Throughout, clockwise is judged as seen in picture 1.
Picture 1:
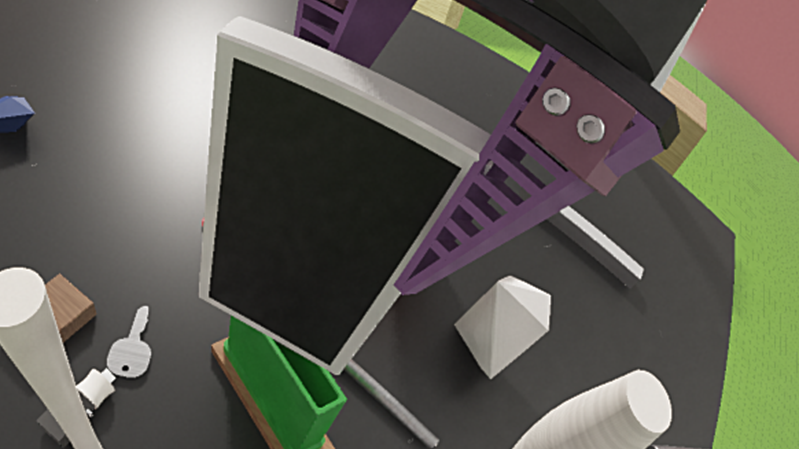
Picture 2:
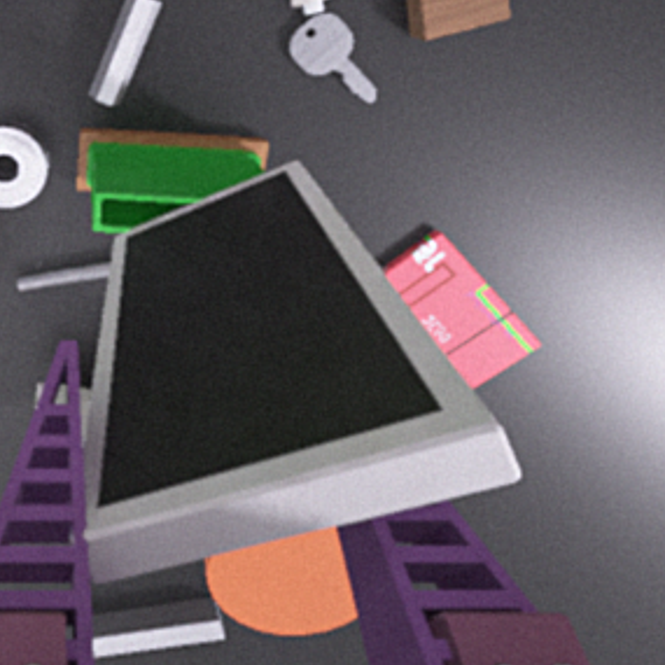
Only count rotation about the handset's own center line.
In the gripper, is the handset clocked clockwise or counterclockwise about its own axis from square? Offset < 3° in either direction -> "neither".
counterclockwise

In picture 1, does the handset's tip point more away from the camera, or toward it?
away
